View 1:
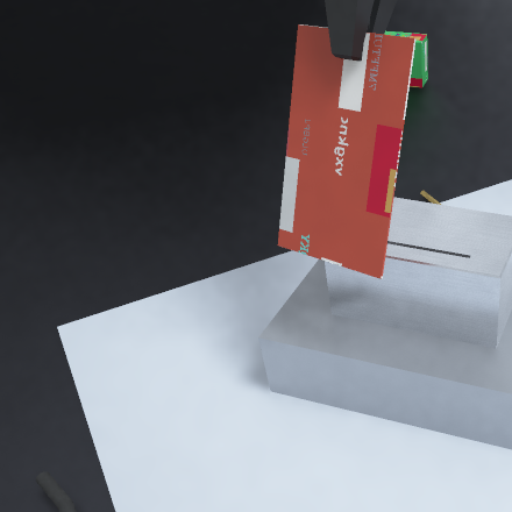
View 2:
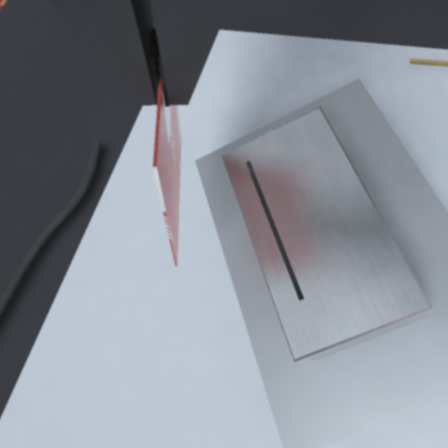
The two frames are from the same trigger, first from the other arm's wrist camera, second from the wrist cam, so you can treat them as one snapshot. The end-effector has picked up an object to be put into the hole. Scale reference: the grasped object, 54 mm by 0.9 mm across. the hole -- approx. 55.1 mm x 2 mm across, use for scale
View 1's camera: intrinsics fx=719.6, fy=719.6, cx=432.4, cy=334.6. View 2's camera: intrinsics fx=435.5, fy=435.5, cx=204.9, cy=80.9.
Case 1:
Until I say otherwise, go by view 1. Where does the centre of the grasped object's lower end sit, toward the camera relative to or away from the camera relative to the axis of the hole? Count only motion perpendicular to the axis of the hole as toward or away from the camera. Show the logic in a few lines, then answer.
View 1: tip at (327, 261), hole at (408, 245)
View 2: tip at (178, 197), hole at (272, 223)
Let g be the gap along the axis, d the offset away from view 1's camera, and s the offset to the right in view 1
s ≈ -33.6 mm
In view 1 it looks -5.0 mm out along the axis: 0.83 g + 0.56 d + 0.04 s = -5.0
In view 2 it looks 14.1 mm across the axis (down is positive): -0.99 d + 0.12 s = 14.1
Solving: g = 8.0 mm, d = -18.3 mm
Answer: Toward
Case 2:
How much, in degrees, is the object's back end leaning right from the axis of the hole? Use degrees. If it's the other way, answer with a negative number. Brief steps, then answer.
Tip at (327, 261)
50 mm back along its center line: (342, 133)
If it were straight, that would be at (312, 145)
The difference has a component of 29.1 px right
At about 2.76 px/mm, that's 29.1 / 2.76 = 10.5 mm
Its back end leans asin(10.5 / 50) = 12° that way, so its tip points left
Answer: 12
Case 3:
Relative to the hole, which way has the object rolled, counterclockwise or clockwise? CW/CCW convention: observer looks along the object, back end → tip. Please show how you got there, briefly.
Across its tip, its midline runs from (280, 246) to (378, 278)
Matched to the hole, that would run from (270, 248) to (387, 275)
So it's rolled about 16° clockwise
Answer: Clockwise
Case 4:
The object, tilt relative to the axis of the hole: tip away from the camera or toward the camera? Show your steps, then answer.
If it were straight, the object would be seen about 55° from end-on
It's seen about 77° from end-on
Its back end leans 77 - 55 = 22° away from the camera, so its tip points toward the camera
Answer: Toward
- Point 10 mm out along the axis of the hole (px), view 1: (407, 226)
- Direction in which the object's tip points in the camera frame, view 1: [-0.16, 0.94, 0.31]
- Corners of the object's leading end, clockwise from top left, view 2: (179, 142), (181, 142), (177, 263), (175, 263)
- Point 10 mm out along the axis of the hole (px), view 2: (263, 217)
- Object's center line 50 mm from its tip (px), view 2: (170, 137)
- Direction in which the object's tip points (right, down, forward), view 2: [0.00, 0.59, 0.80]
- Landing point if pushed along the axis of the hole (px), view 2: (187, 202)
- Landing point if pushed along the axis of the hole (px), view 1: (329, 277)
